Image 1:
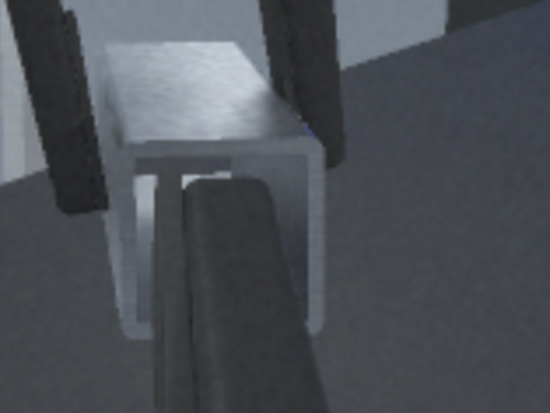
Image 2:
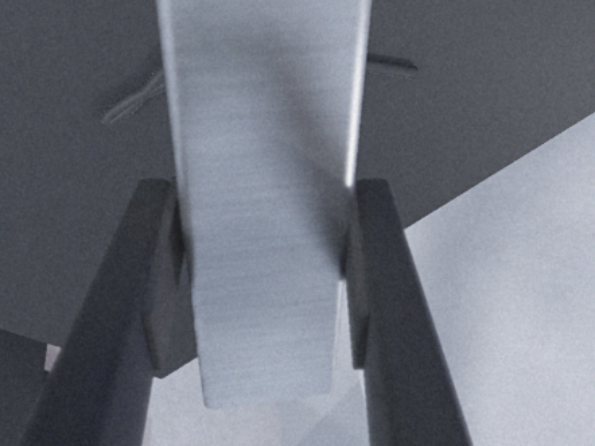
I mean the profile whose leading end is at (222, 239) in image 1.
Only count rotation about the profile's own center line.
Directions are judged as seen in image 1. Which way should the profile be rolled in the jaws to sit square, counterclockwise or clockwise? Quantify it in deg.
counterclockwise, 9°

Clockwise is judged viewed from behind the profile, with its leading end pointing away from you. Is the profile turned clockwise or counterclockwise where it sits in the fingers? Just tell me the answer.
counterclockwise

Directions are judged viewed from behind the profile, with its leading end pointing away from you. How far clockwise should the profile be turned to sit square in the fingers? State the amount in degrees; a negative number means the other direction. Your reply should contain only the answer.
9
